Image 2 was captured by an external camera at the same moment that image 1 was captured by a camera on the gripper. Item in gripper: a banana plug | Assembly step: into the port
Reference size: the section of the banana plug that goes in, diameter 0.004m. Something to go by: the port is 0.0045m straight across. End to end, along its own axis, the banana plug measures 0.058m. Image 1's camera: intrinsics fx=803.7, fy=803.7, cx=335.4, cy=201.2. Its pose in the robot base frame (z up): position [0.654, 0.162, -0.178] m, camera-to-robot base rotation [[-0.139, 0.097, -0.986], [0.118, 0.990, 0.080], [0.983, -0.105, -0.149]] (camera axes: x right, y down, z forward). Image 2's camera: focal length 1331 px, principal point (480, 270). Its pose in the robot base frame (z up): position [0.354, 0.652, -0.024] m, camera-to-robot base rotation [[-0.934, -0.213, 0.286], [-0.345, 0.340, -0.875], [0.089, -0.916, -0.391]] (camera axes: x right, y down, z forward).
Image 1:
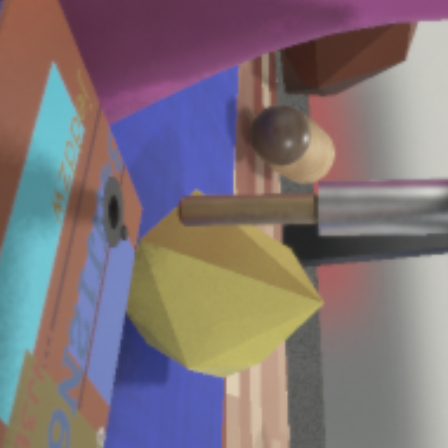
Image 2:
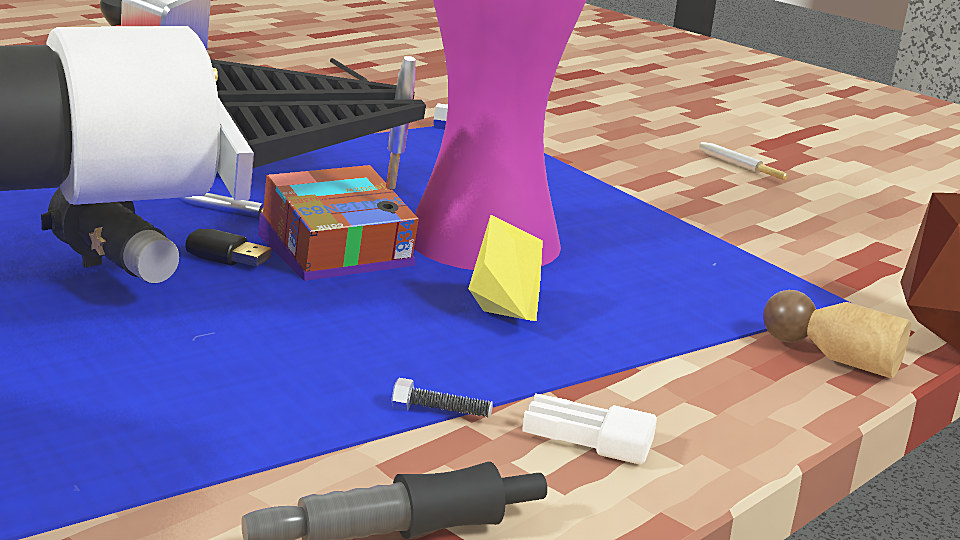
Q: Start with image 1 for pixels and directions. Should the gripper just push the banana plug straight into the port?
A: Yes. It's lined up and straight, so guide it straight in.
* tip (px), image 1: (180, 210)
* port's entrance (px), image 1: (113, 212)
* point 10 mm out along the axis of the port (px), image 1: (190, 210)
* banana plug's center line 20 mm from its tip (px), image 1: (334, 208)
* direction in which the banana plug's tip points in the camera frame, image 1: [-1.00, 0.02, 0.02]
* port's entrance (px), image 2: (387, 206)
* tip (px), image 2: (390, 188)
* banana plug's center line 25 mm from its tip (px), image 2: (398, 134)
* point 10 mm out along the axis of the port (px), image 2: (390, 185)
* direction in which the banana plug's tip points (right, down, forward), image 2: [-0.16, 0.85, 0.51]
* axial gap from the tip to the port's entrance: 8.7 mm
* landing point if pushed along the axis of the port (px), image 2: (387, 206)
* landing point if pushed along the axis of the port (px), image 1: (113, 212)
